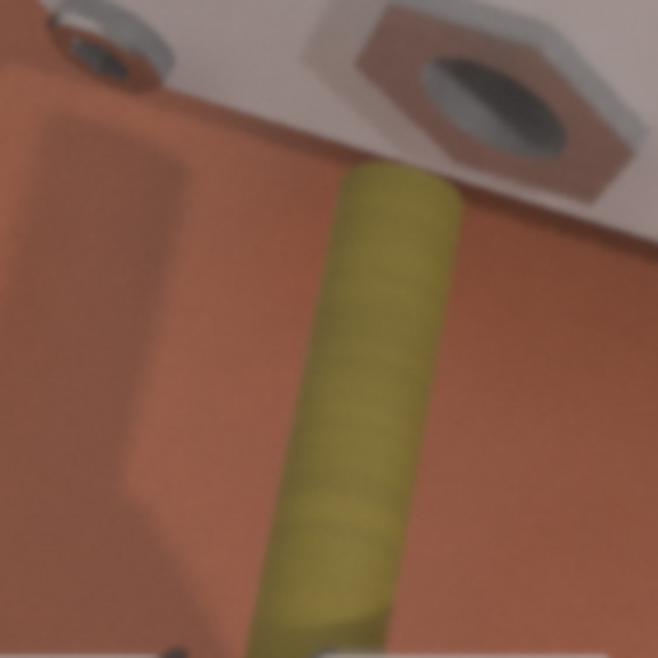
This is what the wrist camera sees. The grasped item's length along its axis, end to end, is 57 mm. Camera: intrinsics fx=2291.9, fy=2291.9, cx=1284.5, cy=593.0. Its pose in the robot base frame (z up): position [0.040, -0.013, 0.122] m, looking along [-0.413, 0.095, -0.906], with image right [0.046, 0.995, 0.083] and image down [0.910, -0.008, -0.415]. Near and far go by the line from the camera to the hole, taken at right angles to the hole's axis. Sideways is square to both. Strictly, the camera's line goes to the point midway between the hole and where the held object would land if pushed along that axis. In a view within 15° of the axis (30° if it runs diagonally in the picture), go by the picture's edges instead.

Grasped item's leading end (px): x=402, y=196
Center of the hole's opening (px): x=495, y=109
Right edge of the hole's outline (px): x=564, y=149
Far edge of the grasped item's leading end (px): x=389, y=224
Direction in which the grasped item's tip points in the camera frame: [0.00, -0.91, 0.41]
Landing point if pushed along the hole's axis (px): x=453, y=108
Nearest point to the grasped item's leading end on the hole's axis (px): x=444, y=198

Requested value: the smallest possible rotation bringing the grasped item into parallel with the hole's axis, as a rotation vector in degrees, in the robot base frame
[0, 0, -17]

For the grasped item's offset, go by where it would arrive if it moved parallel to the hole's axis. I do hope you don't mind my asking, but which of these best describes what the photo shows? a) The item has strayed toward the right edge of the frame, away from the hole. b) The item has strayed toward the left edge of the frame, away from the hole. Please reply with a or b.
b

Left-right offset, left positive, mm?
1.8 mm

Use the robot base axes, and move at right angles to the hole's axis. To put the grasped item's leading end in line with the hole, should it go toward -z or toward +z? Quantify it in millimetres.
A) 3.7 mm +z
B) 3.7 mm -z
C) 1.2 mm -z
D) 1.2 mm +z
D

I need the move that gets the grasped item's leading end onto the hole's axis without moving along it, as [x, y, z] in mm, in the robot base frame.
[0.9, 2.5, 1.2]

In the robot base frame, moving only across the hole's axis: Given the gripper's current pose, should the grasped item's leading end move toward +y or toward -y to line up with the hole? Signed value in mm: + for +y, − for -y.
2.5

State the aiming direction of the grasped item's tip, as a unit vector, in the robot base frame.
[-1.00, 0.05, 0.00]

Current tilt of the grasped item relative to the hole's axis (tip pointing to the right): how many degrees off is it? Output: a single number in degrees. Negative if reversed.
-15

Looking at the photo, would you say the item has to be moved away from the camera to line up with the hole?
No

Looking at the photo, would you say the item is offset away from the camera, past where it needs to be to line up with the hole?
Yes
